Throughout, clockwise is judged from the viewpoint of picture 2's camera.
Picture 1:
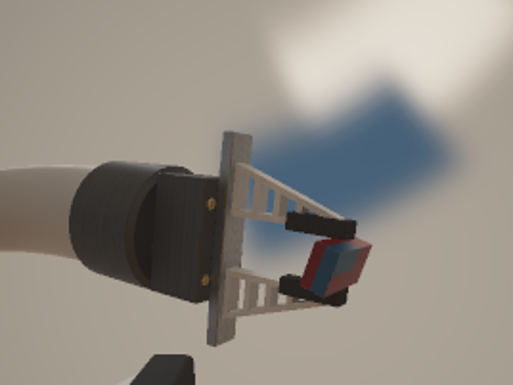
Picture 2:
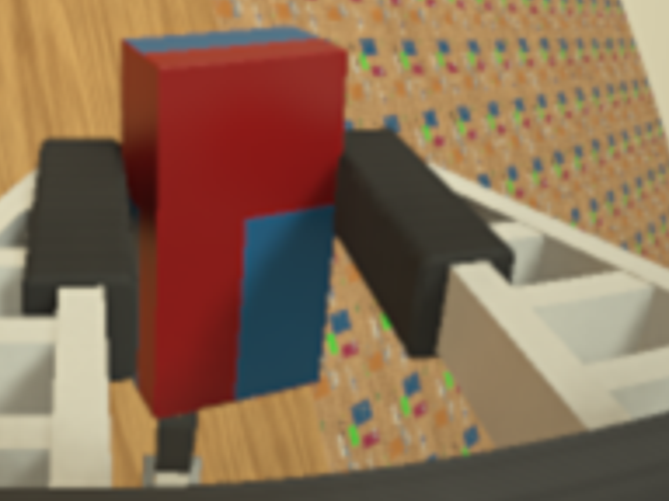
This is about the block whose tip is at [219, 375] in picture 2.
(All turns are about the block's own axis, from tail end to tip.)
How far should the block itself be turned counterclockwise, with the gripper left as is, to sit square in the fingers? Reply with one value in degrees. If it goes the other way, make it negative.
-15
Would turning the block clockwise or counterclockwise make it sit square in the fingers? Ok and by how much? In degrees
Clockwise, 15°
